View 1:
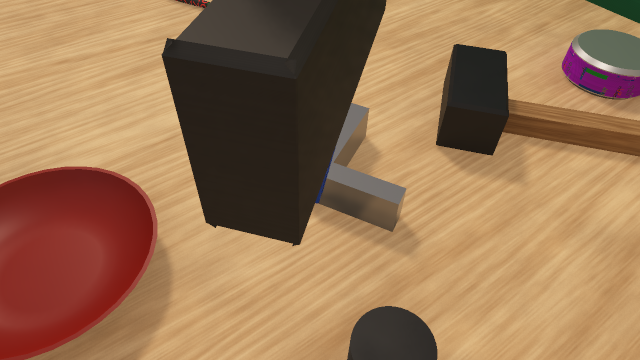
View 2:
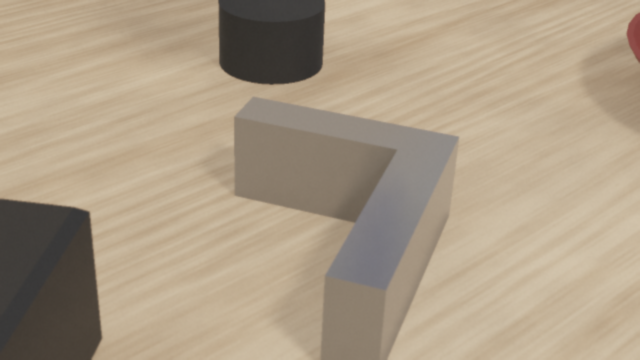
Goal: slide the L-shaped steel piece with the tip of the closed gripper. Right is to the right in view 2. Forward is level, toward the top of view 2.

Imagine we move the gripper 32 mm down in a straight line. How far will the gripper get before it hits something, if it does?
All the way
